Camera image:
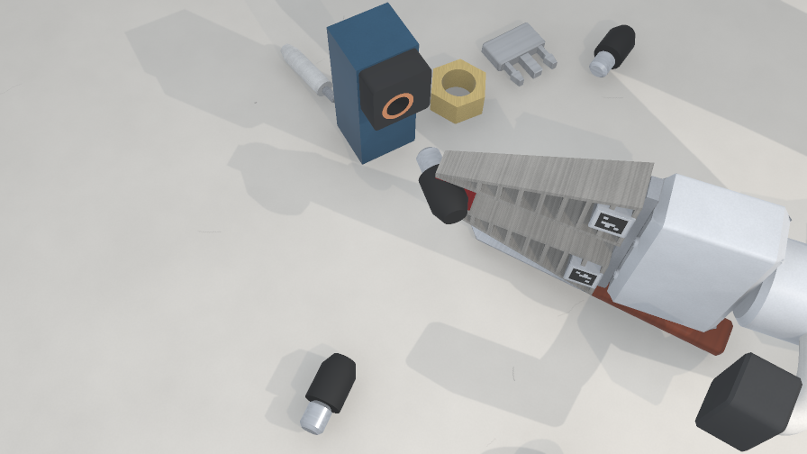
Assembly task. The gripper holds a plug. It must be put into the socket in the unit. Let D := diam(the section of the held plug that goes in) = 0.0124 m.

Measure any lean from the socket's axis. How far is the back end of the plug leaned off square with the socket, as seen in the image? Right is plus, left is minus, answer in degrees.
-9°
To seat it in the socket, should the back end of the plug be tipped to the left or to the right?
right
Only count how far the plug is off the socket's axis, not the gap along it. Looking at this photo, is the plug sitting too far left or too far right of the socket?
It's sitting too far left.
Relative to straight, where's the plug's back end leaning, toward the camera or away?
It's leaning toward the camera.
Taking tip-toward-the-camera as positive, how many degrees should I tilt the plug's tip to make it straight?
4 degrees
